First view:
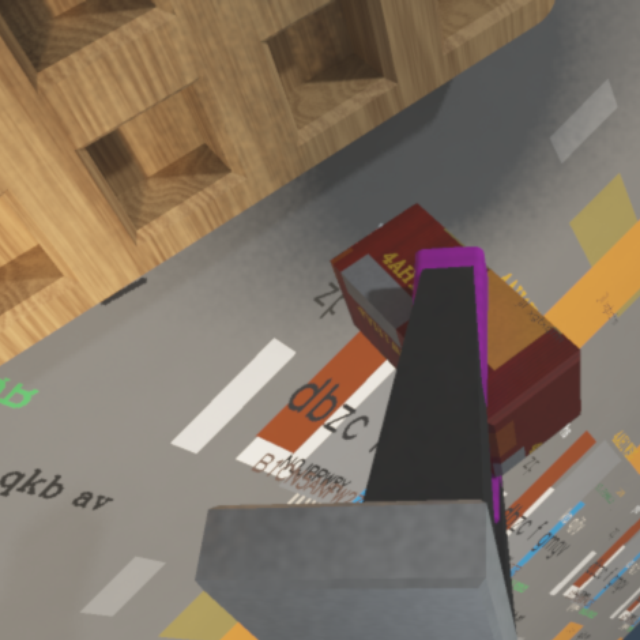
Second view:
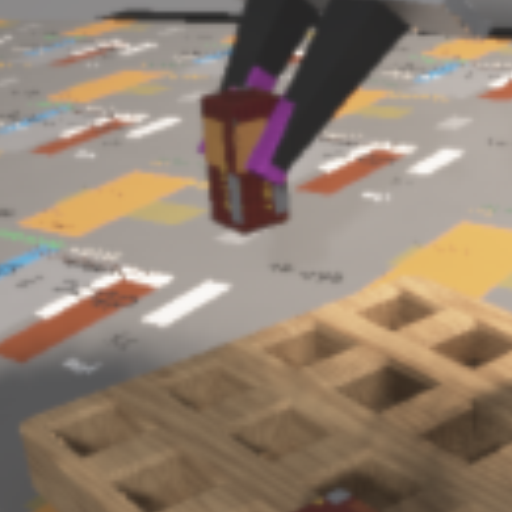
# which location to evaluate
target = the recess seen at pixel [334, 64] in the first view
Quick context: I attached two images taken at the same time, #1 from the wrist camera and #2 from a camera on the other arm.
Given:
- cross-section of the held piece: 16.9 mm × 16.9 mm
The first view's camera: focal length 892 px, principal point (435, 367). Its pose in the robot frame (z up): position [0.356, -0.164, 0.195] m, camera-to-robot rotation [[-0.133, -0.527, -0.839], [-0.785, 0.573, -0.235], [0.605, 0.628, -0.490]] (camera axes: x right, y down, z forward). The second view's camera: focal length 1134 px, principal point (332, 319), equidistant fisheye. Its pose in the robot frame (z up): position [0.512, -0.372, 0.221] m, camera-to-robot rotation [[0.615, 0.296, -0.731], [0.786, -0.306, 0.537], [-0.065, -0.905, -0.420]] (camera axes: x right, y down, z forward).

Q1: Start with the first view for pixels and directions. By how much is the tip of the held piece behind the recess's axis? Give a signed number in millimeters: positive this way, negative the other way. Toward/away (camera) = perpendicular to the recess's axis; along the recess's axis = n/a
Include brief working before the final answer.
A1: The first view: leading end at (381, 262), recess at (334, 64)
The second view: leading end at (251, 222), recess at (208, 383)
Let g be the gap along the axis, d the offset away from the first view's camera, and s the offset downward in the first view
s ≈ 20.3 mm
In the first view it looks 24.5 mm out along the axis: 0.69 g + 0.72 d - 0.06 s = 24.5
In the second view it looks 18.5 mm across the axis (right is positive): -0.79 d + 0.61 s = 18.5
Solving: g = 45.4 mm, d = -7.7 mm
Answer: -7.7
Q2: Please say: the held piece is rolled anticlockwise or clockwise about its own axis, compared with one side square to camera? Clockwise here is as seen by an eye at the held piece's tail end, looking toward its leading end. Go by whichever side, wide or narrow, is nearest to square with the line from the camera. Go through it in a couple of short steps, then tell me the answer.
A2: Across its leading end, its midline runs from (343, 288) to (418, 237)
Square to the camera, that would run from (348, 295) to (413, 229)
So it's rolled about 18° clockwise
Answer: clockwise
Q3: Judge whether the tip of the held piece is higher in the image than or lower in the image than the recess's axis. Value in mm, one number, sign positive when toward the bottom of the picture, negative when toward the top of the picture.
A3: 20.3
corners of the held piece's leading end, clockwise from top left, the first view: (332, 258), (410, 206), (424, 266), (353, 315)
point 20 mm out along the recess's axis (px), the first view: (394, 115)
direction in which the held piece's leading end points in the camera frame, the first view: [-0.60, -0.62, 0.50]
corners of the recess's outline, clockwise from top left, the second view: (159, 382), (218, 360), (257, 383), (196, 408)
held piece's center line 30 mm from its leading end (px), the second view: (242, 125)
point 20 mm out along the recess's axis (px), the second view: (200, 323)
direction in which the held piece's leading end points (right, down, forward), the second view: [0.06, 0.90, 0.43]
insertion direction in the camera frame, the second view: [0.06, 0.91, 0.42]
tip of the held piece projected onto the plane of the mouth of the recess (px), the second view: (264, 359)
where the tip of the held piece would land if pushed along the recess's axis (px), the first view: (242, 125)
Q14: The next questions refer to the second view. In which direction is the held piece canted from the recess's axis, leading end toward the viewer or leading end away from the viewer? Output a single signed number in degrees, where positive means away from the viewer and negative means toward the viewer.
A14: 1
